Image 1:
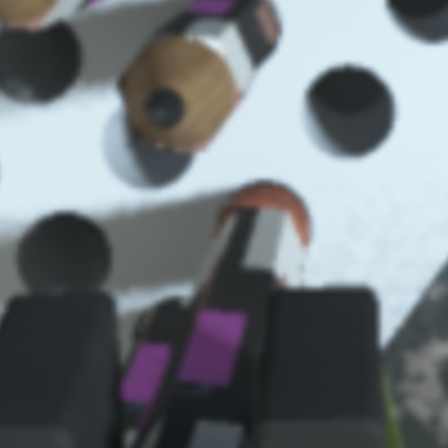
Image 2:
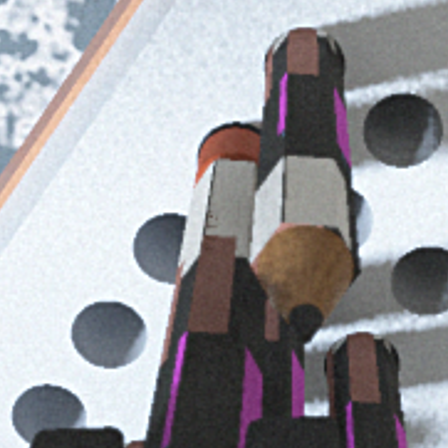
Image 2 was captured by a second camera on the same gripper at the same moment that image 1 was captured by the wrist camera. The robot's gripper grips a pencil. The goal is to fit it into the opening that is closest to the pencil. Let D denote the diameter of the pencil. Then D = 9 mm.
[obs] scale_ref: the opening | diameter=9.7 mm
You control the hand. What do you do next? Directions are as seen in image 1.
It's lined up and straight, so guide it straight in.
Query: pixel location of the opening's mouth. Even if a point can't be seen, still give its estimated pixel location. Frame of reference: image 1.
(264,227)
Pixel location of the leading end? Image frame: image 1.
(264,227)
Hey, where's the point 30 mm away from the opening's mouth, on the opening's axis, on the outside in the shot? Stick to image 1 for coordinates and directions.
(244,302)
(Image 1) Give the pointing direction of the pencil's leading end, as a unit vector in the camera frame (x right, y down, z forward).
[0.00, 0.04, 1.00]
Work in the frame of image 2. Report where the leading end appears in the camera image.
(236,160)
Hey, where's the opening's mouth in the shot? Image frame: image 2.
(236,159)
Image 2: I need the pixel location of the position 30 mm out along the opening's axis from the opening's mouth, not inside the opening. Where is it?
(222,273)
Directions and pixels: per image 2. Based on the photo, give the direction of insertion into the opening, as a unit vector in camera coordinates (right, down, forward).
[-0.02, -0.29, 0.96]
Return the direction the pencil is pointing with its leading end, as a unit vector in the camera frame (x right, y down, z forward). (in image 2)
[-0.02, -0.29, 0.96]
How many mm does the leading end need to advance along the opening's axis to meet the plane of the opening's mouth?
0 mm
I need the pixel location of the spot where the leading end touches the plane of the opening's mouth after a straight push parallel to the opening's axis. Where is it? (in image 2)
(236,159)
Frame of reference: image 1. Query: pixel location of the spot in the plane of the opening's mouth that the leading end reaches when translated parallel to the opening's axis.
(264,227)
